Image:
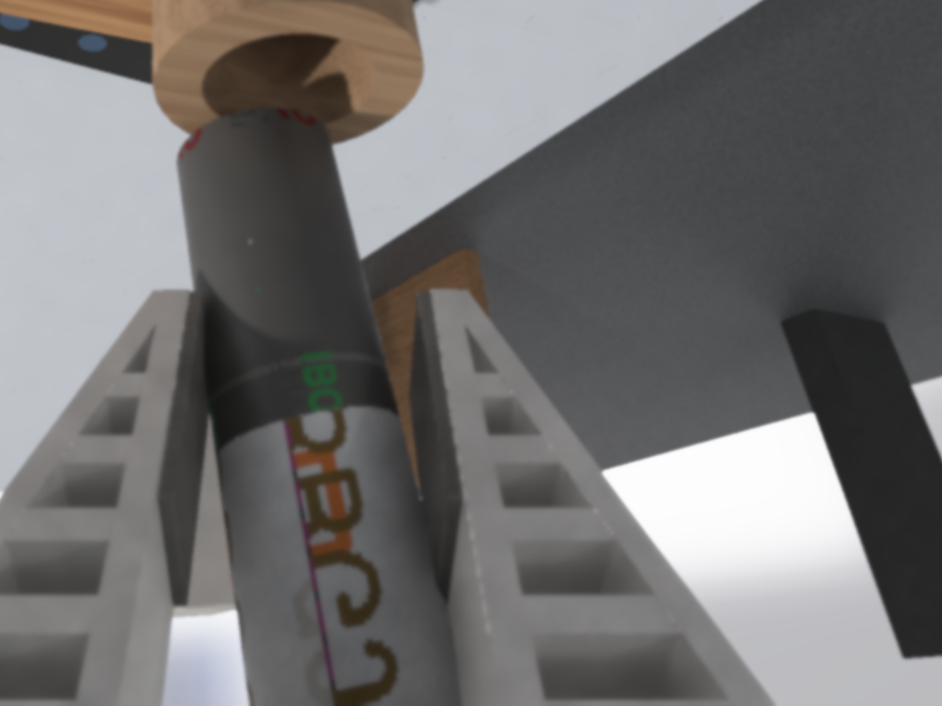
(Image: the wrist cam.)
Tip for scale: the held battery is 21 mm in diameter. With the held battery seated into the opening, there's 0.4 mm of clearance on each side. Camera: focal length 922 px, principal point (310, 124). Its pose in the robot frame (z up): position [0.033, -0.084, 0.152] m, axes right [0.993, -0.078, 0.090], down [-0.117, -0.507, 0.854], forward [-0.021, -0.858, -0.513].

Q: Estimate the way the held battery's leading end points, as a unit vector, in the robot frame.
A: [-0.11, -0.05, -0.99]
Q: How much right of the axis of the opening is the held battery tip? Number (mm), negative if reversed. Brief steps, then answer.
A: Leading end at (253, 151), opening at (289, 86)
Gap along the axis ≈ 1.3 mm
Pushed straight in, it lands at (253, 143)
Its miss has a component of 40.9 px left
Scale that way ≈ 7.72 px/mm
Offset = 40.9 / 7.72 = 5.3 mm
So: -5.3
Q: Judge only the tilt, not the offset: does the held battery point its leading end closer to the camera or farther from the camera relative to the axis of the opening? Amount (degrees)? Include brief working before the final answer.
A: If it were straight, the held battery would be seen about 61° from end-on
It's seen about 57° from end-on
Its tail end leans 61 - 57 = 4° closer to the camera, so its leading end points farther from the camera
So: Farther, 4°
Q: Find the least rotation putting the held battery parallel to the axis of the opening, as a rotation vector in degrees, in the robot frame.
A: [3, -6, 0]
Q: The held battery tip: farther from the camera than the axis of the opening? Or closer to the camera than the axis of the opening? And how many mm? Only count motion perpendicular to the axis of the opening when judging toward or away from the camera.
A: Farther, 13.4 mm
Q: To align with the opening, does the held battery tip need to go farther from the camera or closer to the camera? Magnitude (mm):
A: Closer, 13.4 mm
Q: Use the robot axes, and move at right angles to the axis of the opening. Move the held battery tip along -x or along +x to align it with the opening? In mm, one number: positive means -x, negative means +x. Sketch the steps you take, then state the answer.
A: Move right ≈ 5.3 mm, along [1.00, -0.07, 0.00]
Move farther from the camera ≈ -13.4 mm, along [-0.07, -1.00, 0.00]
x: 5.3 × 1.0 + -13.4 × -0.07 = 6.2 mm
So: -6.2
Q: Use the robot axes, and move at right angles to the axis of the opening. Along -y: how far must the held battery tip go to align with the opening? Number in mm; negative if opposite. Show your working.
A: Move right ≈ 5.3 mm, along [1.00, -0.07, 0.00]
Move farther from the camera ≈ -13.4 mm, along [-0.07, -1.00, 0.00]
y: 5.3 × -0.07 + -13.4 × -1.0 = 13.0 mm
So: -13.0
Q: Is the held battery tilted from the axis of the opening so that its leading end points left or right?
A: Left
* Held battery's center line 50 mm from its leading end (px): (329, 545)
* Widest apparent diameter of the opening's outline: 176 px
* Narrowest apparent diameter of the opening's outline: 97 px
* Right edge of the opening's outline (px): (377, 79)
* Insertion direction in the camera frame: [-0.09, -0.85, 0.51]
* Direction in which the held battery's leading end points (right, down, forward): [-0.19, -0.81, 0.55]
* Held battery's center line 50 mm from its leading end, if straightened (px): (281, 556)
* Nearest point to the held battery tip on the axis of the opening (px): (290, 94)
